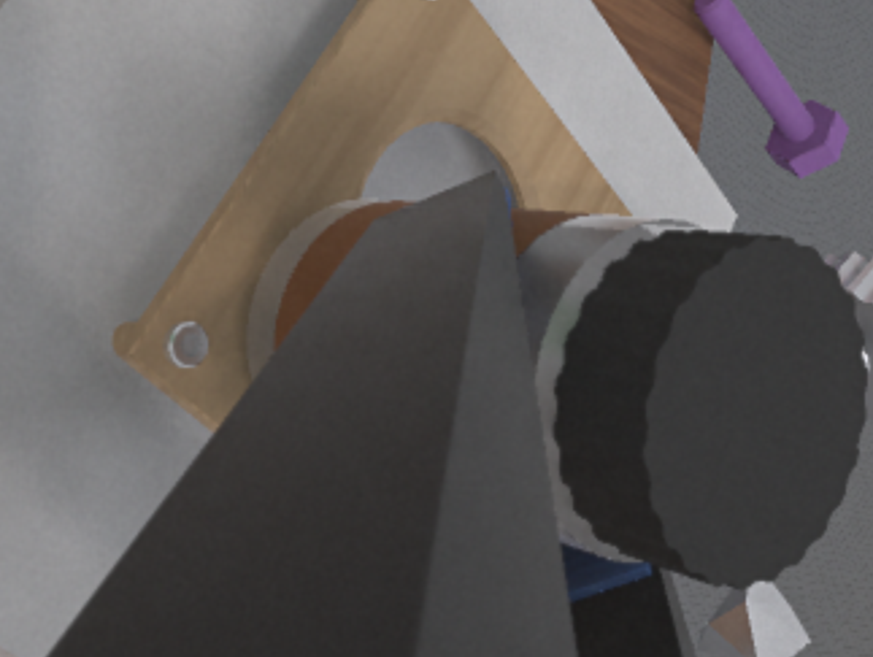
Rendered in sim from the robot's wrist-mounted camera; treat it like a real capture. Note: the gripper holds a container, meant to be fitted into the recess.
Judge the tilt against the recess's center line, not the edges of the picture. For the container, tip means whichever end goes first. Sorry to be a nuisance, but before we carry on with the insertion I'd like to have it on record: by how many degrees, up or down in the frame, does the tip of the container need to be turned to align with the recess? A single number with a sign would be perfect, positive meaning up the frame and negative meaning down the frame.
-4.3°
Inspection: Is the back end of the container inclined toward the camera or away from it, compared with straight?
The back end is inclined 5.9° toward the camera.
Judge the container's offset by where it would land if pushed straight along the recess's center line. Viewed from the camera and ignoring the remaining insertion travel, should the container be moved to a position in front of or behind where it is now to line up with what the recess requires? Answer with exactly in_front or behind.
behind
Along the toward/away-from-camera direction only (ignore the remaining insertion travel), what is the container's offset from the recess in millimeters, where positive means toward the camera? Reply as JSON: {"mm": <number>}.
{"mm": 22.5}
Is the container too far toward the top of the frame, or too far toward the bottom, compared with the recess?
Too far toward the bottom
